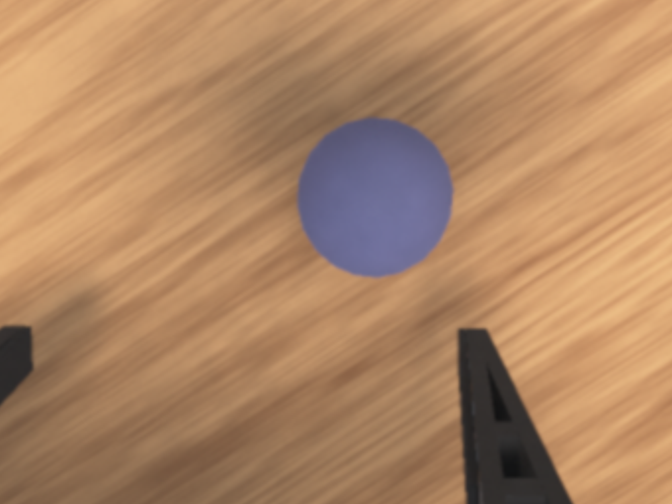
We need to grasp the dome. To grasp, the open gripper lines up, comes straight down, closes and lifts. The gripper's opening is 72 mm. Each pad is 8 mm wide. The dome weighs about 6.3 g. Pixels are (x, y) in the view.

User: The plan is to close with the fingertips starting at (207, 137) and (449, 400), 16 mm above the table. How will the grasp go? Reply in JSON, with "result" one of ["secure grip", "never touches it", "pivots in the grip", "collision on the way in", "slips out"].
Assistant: {"result": "never touches it"}
